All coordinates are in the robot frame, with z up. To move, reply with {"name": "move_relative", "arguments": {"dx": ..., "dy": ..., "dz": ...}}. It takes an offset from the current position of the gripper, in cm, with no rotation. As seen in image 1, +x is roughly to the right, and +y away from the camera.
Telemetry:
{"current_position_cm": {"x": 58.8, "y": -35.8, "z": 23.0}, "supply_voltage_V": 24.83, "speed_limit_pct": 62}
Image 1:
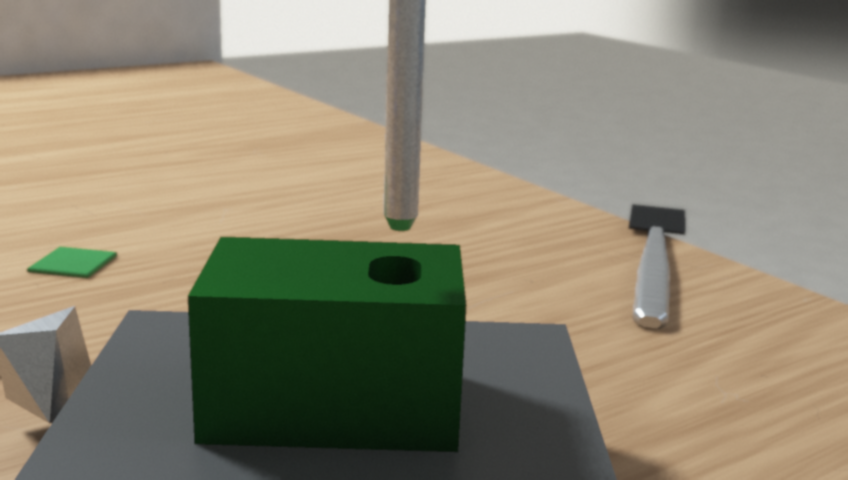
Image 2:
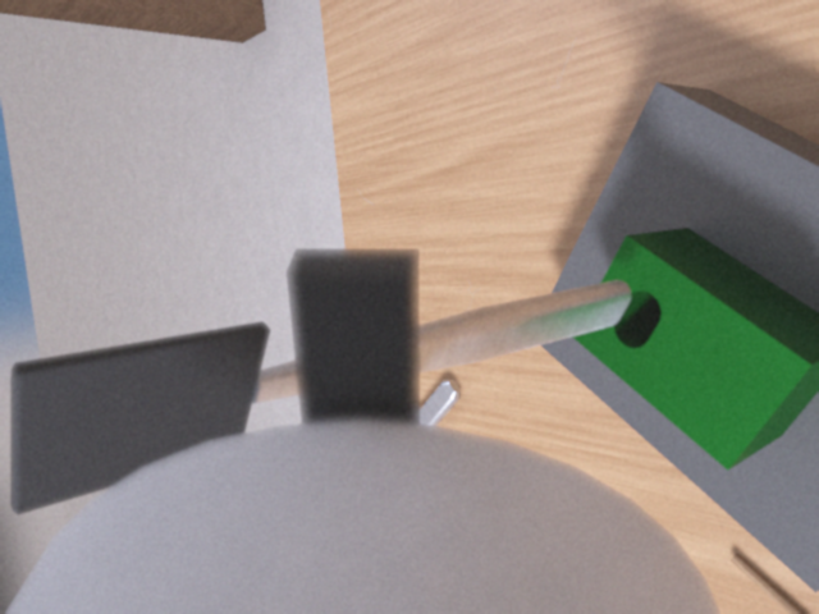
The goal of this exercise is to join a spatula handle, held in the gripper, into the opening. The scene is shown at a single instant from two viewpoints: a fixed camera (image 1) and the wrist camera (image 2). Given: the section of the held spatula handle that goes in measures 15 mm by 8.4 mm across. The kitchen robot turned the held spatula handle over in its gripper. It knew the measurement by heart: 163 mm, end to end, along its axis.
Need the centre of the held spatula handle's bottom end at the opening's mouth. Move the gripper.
{"name": "move_relative", "arguments": {"dx": -0.1, "dy": 0.9, "dz": -1.5}}
